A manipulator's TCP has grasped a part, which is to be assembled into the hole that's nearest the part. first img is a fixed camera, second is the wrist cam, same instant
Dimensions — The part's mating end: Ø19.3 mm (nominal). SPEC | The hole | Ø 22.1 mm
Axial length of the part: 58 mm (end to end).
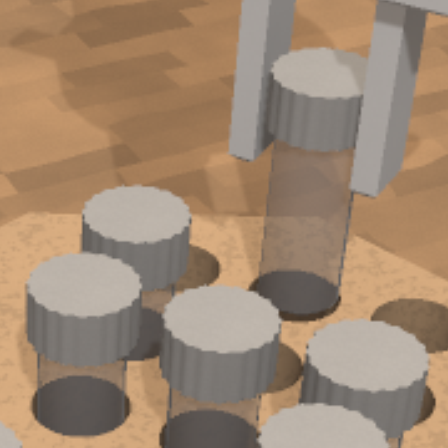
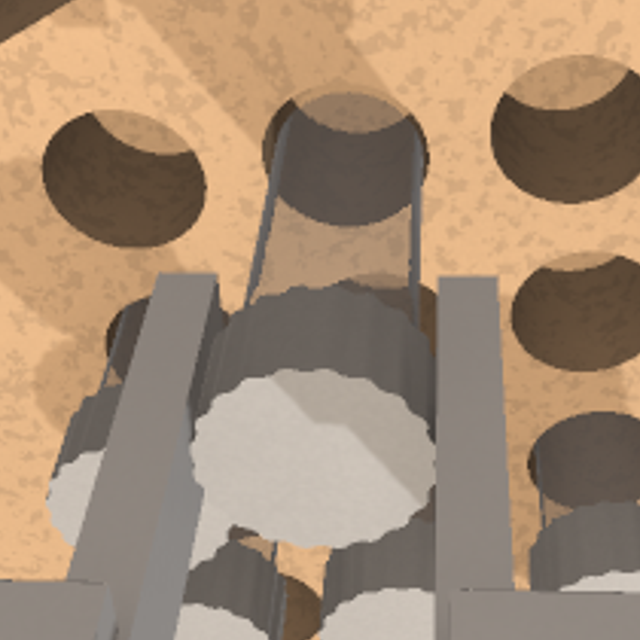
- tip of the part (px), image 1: (297, 294)
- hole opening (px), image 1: (294, 295)
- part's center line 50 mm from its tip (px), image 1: (322, 104)
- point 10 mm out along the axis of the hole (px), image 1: (298, 260)
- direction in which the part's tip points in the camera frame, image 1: [0.01, 0.76, 0.65]
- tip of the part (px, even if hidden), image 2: (349, 153)
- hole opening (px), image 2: (345, 157)
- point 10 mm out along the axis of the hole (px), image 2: (340, 199)
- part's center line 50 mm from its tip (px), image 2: (320, 410)
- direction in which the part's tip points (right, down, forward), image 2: [0.03, -0.61, 0.79]
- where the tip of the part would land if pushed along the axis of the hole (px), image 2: (349, 153)
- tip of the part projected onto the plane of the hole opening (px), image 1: (297, 294)

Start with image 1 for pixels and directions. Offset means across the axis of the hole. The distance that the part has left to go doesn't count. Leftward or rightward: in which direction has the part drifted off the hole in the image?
Rightward

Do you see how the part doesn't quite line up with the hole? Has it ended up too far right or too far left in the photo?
It's ended up too far right.

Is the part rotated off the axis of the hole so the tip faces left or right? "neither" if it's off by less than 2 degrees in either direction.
neither
